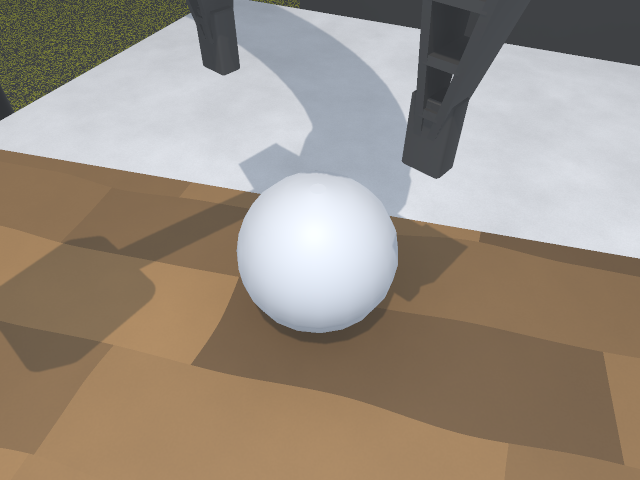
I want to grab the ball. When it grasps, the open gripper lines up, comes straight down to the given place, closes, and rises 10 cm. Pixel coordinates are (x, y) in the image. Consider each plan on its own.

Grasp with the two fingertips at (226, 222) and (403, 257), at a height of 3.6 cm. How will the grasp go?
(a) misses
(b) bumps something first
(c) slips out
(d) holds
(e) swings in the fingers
d

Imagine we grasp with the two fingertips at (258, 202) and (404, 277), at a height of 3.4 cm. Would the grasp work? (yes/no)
yes

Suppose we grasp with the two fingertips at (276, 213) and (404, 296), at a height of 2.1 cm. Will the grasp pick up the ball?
Yes

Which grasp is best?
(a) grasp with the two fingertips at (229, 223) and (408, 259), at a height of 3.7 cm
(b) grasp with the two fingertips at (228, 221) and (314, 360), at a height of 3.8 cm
(a)

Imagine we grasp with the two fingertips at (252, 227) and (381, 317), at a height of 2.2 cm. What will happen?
It's held firmly, and lifts cleanly.
